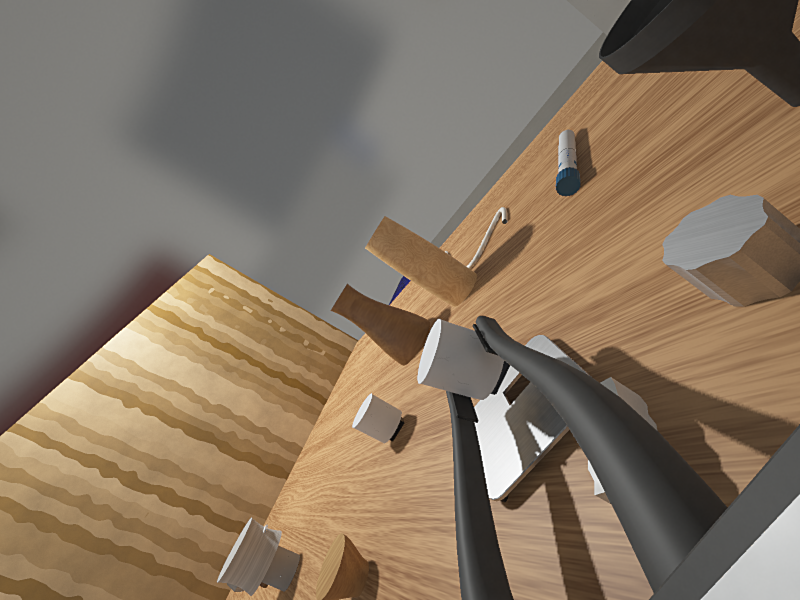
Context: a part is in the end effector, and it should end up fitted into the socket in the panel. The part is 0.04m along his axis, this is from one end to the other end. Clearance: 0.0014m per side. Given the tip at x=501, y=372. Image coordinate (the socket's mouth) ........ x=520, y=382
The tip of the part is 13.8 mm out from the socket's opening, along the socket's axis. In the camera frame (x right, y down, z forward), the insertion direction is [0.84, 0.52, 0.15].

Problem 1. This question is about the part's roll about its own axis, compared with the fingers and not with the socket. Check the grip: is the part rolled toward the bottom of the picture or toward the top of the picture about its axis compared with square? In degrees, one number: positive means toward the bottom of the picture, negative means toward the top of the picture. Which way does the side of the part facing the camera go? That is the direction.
0
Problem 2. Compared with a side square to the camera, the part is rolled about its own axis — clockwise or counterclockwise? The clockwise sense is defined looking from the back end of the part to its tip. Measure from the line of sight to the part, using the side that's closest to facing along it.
clockwise
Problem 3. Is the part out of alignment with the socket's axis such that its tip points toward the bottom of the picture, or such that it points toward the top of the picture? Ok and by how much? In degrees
14° up
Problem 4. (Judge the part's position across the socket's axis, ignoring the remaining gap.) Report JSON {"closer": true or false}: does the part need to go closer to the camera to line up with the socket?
{"closer": false}
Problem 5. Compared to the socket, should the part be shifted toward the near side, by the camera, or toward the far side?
Toward the far side, 3.1 mm.
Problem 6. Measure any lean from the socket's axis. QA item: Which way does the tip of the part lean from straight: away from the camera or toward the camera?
The tip leans 4° toward the camera.
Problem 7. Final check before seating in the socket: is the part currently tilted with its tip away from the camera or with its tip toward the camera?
It is tilted with its tip 4° toward the camera.
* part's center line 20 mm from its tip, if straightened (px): x=470, y=354
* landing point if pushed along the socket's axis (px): x=522, y=385
